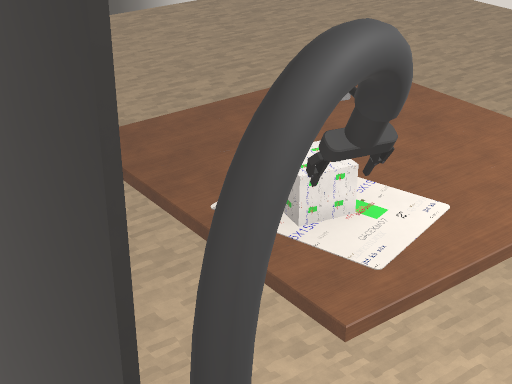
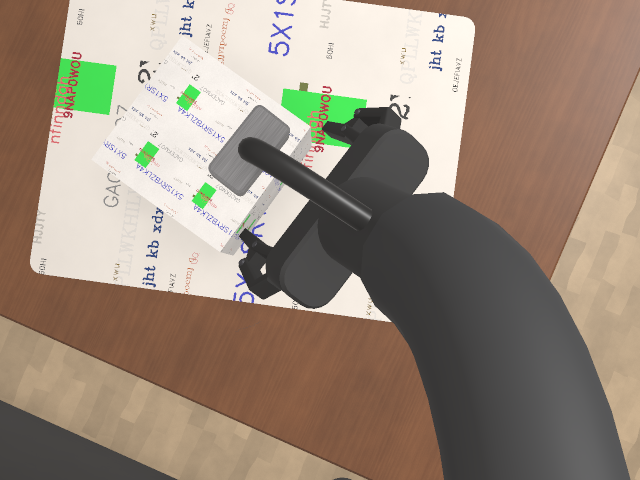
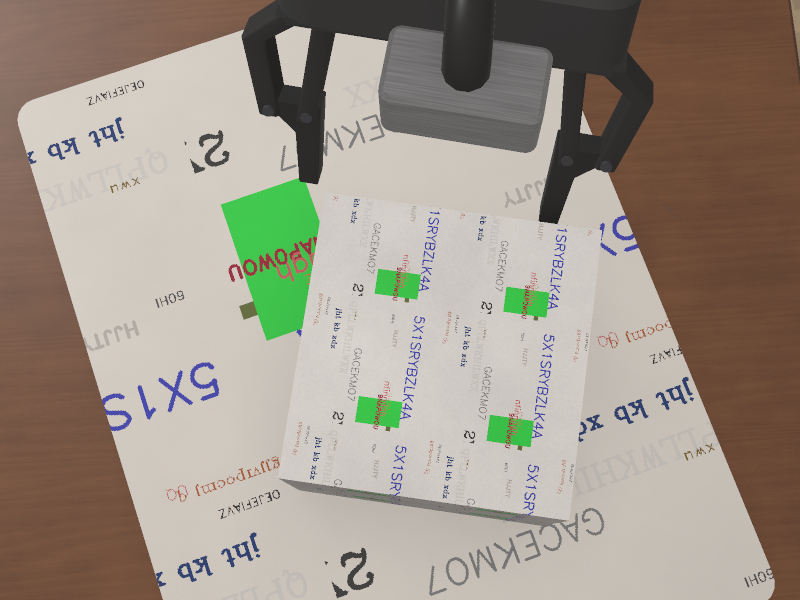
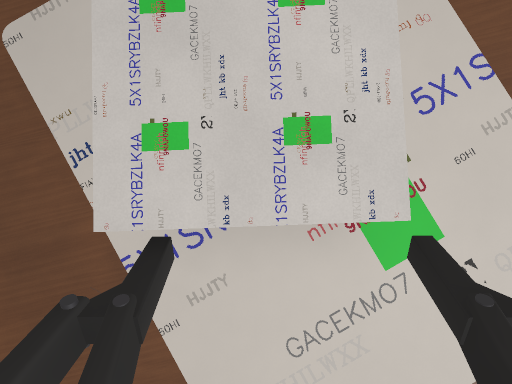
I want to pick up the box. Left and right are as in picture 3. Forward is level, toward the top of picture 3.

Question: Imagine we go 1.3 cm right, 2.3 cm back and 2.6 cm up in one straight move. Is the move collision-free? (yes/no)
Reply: no
